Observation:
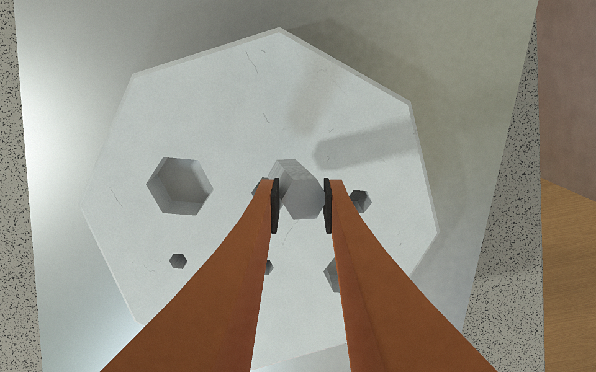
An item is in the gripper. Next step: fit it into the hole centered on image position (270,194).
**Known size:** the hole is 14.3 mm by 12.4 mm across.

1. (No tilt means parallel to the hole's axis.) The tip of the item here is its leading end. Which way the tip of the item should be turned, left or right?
It should be turned to the right.
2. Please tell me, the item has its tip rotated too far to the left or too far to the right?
Too far to the left.
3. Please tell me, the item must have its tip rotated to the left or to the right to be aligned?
To the right.
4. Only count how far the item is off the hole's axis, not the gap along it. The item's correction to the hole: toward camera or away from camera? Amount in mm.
Away from camera, 11.3 mm.
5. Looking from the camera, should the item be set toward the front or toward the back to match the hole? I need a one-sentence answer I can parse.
It should be set toward the back.
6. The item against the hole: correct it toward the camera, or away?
away
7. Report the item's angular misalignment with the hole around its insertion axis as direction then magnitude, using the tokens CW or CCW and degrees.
CCW 5
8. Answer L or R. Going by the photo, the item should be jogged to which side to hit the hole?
L
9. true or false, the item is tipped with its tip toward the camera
false
